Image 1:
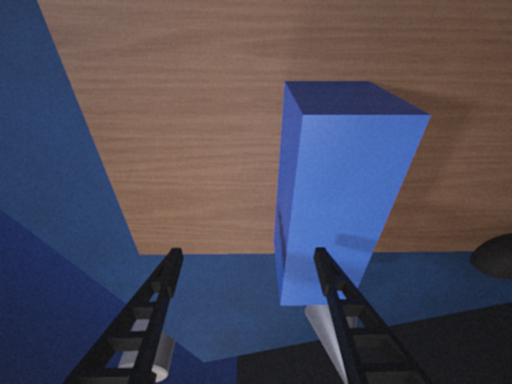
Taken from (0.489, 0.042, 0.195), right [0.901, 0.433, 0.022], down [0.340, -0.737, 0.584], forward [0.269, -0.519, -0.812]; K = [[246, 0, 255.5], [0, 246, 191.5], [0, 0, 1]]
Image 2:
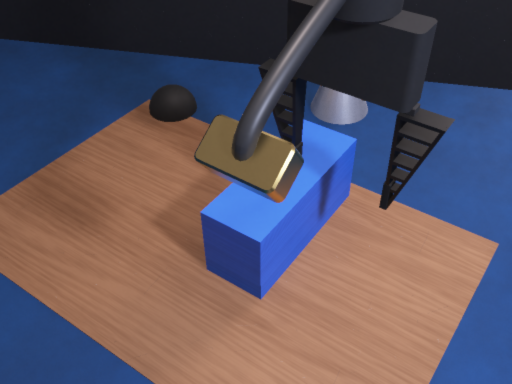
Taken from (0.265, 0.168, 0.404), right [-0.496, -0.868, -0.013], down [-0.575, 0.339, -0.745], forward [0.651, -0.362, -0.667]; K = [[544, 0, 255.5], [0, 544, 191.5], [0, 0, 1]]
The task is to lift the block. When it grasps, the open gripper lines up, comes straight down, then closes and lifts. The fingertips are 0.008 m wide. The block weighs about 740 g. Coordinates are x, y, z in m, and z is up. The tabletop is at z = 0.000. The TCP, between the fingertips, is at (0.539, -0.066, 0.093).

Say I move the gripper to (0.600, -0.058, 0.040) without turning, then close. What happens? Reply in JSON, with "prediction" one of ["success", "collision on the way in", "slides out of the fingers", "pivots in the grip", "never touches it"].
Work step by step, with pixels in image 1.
Open fingertips: (271, 216) and (366, 216)
Their height above the table: 0.040 m
Way in: clear.
The fingers overlap it by 0.037 m from their tips.
Width at the pads: 0.063 m
Once gripped, the pads press on it head-on.
Weight: about 740 g
Center of mass: (320, 203), 0.013 m horizontally from the middle of where it's gripped
The pads can hold that.
Answer: {"prediction": "success"}

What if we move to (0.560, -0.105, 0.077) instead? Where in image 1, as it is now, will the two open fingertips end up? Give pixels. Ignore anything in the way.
(200, 274) and (305, 274)

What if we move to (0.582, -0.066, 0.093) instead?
(247, 271) and (368, 270)
